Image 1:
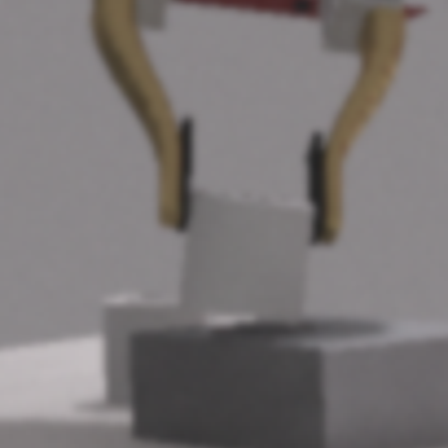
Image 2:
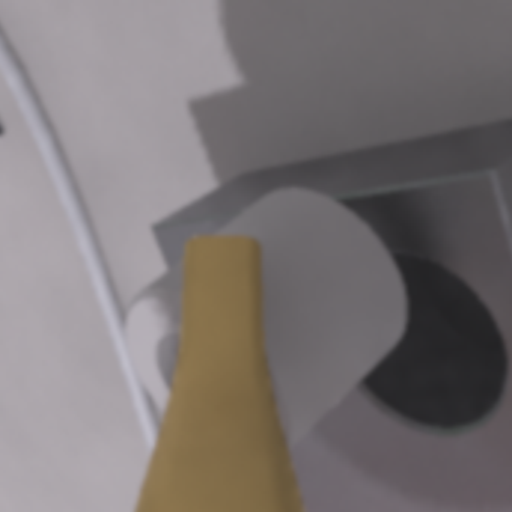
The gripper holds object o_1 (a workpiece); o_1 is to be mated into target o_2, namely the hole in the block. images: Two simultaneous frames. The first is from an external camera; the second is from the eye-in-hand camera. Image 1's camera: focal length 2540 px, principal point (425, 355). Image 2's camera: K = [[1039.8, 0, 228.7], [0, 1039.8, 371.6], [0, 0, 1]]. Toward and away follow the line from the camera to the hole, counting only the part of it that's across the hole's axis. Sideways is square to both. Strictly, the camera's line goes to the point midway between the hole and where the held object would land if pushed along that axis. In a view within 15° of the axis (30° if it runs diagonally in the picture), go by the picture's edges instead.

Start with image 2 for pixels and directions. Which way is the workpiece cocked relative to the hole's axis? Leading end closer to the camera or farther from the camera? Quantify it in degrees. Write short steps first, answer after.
If it were straight, the workpiece would be seen about 46° from end-on
It's seen about 52° from end-on
Its tail end leans 52 - 46 = 6° farther from the camera, so its leading end points closer to the camera
Final answer: 6° closer

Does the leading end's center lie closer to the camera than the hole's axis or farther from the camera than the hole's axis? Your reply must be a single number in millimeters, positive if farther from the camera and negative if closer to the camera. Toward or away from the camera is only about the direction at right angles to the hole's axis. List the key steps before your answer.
Image 2: leading end at (322, 276), hole at (413, 346)
Image 1: leading end at (240, 314), hole at (263, 328)
Let g be the gap along the axis, d the offset away from image 2's camera, and s the offset downward in image 2
s ≈ -16.3 mm
In image 2 it looks 3.1 mm out along the axis: 0.7 g + 0.71 d + 0.05 s = 3.1
In image 1 it looks 3.5 mm out along the axis: 1.0 g - 0.03 d + 0.08 s = 3.5
Solving: g = 4.8 mm, d = 0.8 mm
Final answer: 0.8

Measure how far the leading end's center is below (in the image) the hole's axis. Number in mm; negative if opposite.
-16.3

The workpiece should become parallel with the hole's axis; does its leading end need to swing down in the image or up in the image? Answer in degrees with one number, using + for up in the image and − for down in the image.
-4
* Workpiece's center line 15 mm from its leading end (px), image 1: (247, 250)
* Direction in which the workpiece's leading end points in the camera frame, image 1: [-0.11, 0.99, 0.07]
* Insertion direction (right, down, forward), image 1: [0.01, 0.99, 0.10]
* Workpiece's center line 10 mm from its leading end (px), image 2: (280, 313)
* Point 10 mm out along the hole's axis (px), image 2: (376, 378)
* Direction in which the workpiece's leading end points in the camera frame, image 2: [0.64, -0.57, 0.51]
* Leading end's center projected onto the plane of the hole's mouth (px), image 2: (341, 263)
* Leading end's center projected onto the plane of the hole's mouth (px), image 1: (240, 334)

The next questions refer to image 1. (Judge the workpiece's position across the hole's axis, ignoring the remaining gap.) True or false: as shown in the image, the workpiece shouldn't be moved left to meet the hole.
True

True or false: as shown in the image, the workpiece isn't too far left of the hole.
False
